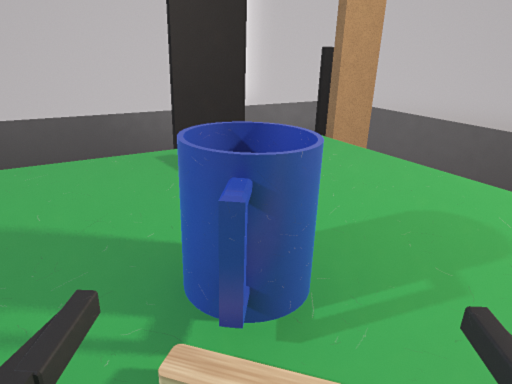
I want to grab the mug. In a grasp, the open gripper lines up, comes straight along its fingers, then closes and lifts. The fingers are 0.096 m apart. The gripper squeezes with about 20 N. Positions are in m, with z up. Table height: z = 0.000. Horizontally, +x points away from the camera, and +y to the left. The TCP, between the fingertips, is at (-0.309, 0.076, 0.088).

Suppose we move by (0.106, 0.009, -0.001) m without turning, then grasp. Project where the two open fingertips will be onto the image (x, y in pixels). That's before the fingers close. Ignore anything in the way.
(159, 175) and (341, 182)

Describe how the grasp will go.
It's held firmly, and lifts cleanly.
